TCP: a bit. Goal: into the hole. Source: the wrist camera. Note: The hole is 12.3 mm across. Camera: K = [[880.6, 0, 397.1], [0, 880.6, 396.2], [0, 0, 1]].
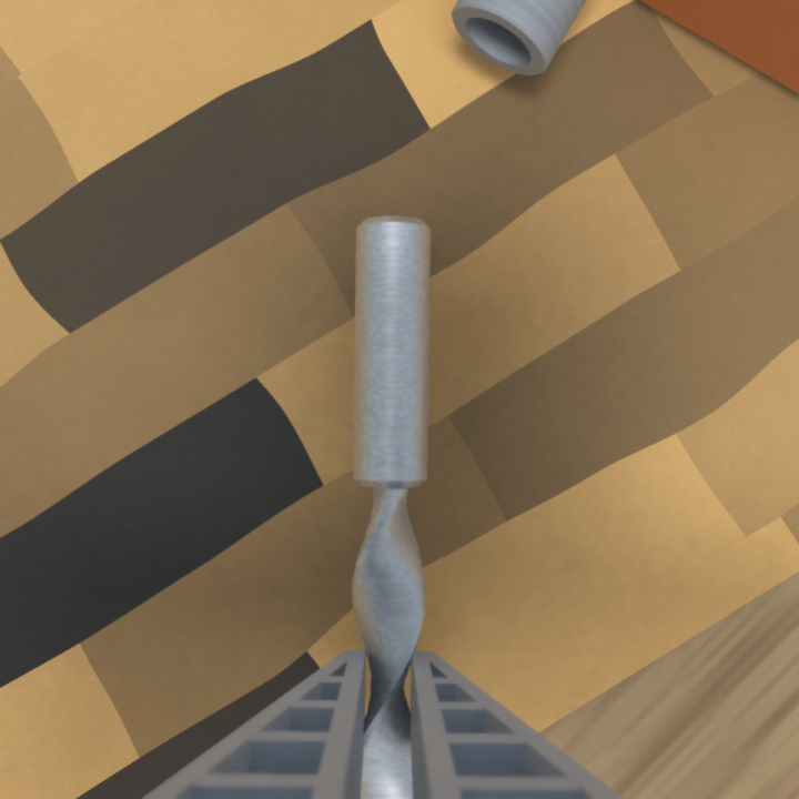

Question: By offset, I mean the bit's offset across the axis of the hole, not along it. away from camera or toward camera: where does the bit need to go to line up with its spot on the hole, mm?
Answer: away from camera, 1 mm
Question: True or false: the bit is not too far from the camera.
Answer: True
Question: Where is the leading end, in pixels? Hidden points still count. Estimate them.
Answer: (393, 221)
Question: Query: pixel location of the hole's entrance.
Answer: (498, 42)
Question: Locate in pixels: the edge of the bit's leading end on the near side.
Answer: (396, 215)
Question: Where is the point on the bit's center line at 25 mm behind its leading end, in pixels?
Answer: (391, 374)
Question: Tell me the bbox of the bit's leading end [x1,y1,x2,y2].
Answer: [364, 215, 423, 227]
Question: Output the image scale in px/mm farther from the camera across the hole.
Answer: 2.5
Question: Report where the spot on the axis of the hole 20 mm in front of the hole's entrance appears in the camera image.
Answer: (437, 146)
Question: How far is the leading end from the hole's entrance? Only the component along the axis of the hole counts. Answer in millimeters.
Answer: 35 mm
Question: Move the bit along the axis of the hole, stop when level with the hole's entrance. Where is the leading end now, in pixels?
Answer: (499, 39)
